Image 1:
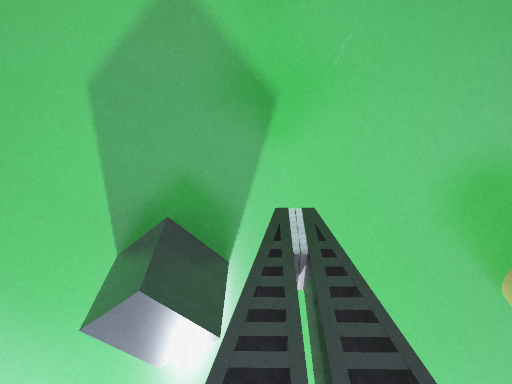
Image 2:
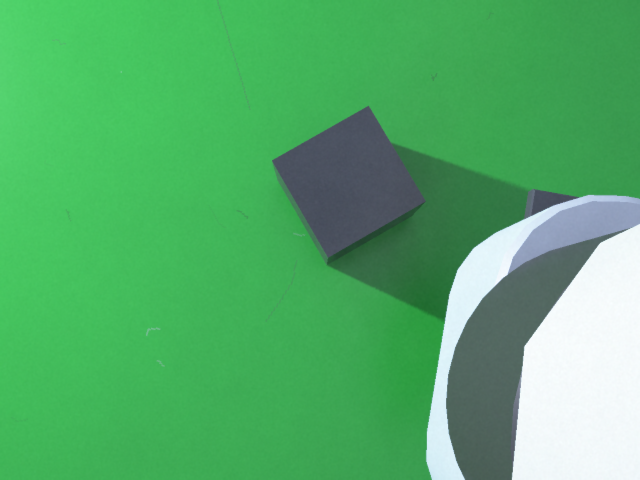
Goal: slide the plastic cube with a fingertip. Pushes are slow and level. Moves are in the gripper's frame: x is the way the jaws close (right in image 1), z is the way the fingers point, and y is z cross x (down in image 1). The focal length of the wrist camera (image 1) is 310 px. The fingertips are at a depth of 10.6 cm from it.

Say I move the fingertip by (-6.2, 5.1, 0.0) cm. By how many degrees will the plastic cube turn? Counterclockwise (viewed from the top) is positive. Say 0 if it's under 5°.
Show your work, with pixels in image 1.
The push goes from (293, 226) to (148, 312).
In image 1, it goes mostly left.
The center of mass is at (162, 292). Projected to the push's height, it's at (153, 322).
The push's line passes above the center of mass.
Pushing left, above the center of mass, turns it counterclockwise.
Answer: 20
